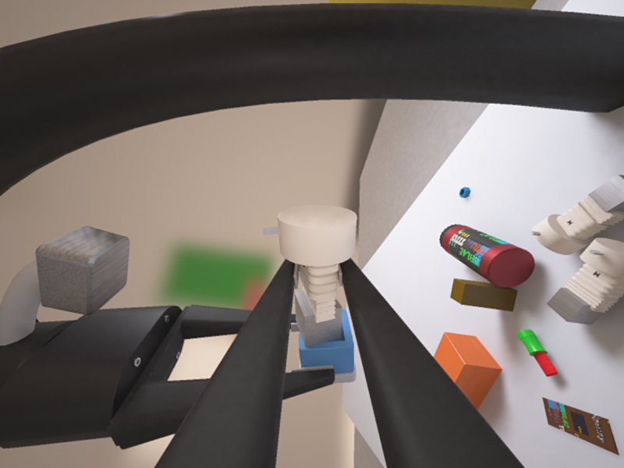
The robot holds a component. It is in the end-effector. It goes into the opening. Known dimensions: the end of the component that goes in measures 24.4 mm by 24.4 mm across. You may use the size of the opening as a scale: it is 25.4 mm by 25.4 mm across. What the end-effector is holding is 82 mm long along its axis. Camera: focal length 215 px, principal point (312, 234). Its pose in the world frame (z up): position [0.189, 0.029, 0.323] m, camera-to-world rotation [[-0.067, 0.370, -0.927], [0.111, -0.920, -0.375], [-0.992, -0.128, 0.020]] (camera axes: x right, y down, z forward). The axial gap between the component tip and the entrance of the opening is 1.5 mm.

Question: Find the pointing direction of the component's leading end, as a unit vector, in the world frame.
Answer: [0.01, -0.99, -0.12]
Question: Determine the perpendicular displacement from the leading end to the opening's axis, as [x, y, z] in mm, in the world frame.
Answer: [-3.8, 0.9, -5.0]
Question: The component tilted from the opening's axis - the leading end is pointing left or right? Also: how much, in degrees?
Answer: Left, 3.2 degrees
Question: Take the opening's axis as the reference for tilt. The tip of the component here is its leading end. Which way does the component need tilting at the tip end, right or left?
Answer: Right
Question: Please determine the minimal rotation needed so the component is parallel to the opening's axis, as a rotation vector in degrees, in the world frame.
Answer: [3, 0, 0]
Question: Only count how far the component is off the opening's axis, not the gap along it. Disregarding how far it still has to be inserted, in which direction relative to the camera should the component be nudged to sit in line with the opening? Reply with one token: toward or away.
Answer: away
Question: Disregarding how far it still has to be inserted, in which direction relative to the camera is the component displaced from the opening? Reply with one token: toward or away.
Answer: toward
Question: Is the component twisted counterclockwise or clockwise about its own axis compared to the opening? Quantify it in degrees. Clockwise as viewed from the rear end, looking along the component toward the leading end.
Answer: Counterclockwise, 17.3 degrees
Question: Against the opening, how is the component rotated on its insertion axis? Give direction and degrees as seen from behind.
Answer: Anticlockwise 17.3°
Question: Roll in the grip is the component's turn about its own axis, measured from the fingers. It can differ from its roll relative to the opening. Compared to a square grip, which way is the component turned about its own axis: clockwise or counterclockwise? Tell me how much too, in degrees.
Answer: Counterclockwise, 17.3 degrees
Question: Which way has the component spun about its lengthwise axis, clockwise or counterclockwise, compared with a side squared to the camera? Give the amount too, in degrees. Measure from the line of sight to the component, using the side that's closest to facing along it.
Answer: Counterclockwise, 19.1 degrees
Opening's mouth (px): (324, 326)
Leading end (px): (317, 329)
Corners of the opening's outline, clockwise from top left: (307, 315), (340, 313), (345, 340), (306, 342)
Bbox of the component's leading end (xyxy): [296, 314, 339, 347]
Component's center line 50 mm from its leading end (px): (317, 266)
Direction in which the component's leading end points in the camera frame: [0.01, 0.93, 0.37]
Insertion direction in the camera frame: [0.07, 0.93, 0.37]
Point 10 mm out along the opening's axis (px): (324, 315)
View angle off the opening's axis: 45.0 degrees
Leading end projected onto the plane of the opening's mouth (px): (317, 331)
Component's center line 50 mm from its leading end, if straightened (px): (312, 266)
